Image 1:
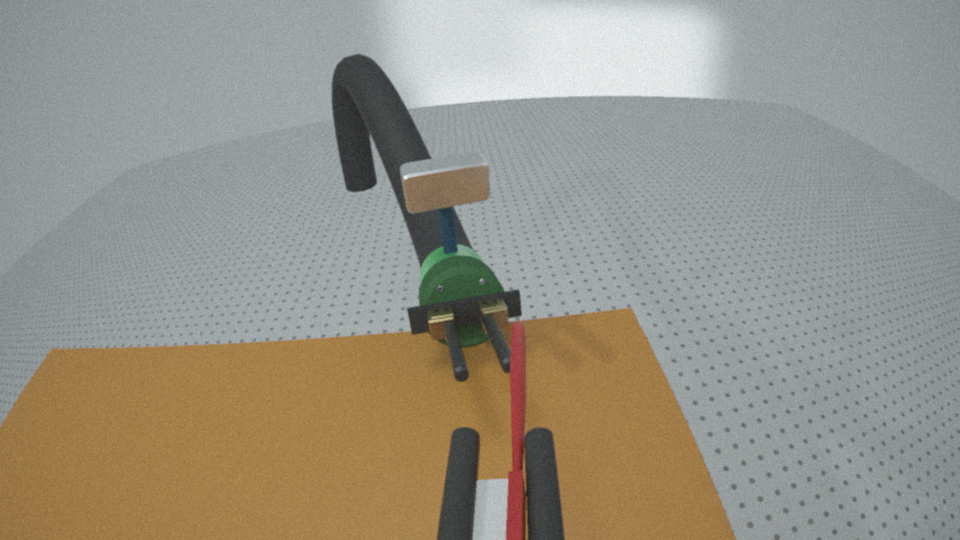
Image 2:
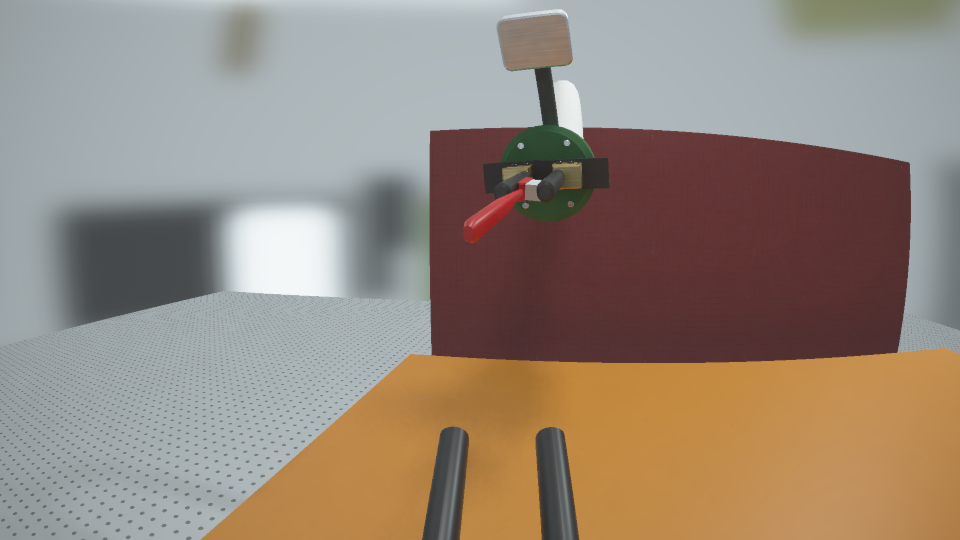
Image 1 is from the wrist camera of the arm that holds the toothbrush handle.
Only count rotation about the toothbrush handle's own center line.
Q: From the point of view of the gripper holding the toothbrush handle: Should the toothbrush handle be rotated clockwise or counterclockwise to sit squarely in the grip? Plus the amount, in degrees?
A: 8° clockwise

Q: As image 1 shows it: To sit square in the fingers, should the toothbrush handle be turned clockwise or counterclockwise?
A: clockwise

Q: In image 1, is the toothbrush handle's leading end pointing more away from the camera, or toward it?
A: away

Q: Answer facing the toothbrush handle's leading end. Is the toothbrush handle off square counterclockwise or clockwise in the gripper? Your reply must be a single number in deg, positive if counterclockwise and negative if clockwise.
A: -8
